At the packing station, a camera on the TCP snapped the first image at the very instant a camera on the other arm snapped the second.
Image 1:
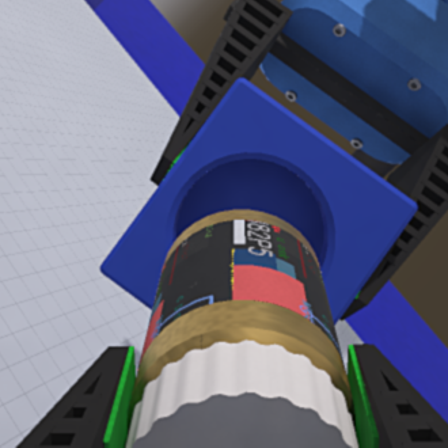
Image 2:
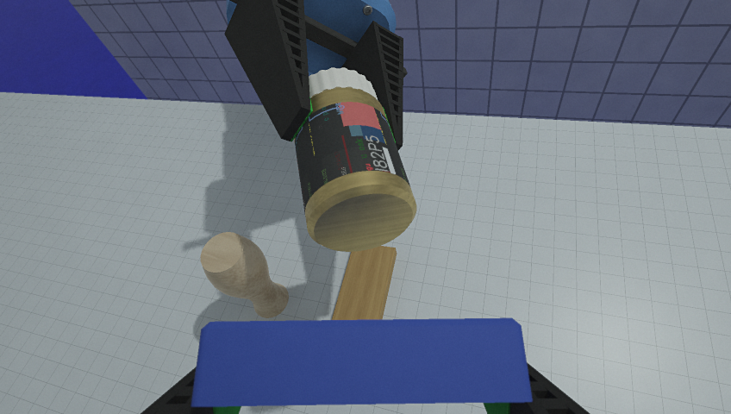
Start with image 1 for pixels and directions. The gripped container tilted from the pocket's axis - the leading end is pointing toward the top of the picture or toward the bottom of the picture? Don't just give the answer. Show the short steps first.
Leading end at (241, 279)
50 mm back along its center line: (241, 430)
If it were straight, that would be at (238, 340)
The difference has a component of 95.6 px toward the bottom of the picture
At about 6.18 px/mm, that's 95.6 / 6.18 = 15.5 mm
Its back end leans asin(15.5 / 50) = 18° that way, so its leading end points toward the top of the picture
Final answer: Up

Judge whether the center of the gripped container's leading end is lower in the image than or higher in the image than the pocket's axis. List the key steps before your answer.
Leading end at (241, 279), pocket at (250, 237)
Gap along the axis ≈ 35.2 mm
Pushed straight in, it lands at (242, 255)
Its miss has a component of 18.3 px toward the bottom of the picture
Scale that way ≈ 3.38 px/mm
Offset = 18.3 / 3.38 = 5.4 mm
Final answer: Lower
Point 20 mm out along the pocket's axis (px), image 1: (250, 247)
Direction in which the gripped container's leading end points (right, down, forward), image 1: [-0.01, -0.26, 0.96]
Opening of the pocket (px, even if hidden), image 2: (369, 332)
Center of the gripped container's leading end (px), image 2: (364, 225)
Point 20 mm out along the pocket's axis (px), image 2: (368, 265)
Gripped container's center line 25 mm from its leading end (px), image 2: (350, 170)
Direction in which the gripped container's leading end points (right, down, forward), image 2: [0.20, 0.80, -0.57]
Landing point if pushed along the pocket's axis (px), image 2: (365, 333)

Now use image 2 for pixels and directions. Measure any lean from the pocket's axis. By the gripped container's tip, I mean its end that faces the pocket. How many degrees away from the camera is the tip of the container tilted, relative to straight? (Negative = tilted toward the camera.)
-14°

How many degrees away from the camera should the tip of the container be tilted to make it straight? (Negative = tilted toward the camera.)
14°

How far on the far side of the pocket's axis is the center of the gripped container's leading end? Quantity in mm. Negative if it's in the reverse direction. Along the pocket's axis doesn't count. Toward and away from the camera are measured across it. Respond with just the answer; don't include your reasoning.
5.8

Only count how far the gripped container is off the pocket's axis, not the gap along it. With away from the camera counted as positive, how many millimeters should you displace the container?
-5.8 mm
